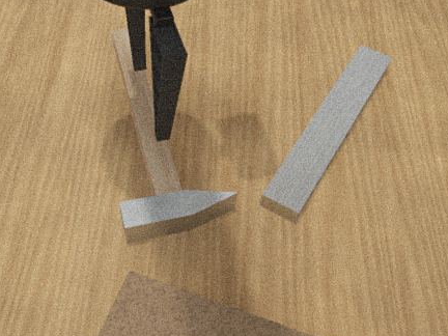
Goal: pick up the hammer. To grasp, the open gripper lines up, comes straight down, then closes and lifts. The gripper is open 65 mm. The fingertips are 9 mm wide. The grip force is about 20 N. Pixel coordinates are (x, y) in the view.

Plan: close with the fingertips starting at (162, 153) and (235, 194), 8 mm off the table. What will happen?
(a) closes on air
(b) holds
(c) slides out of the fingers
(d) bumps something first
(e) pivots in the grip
d
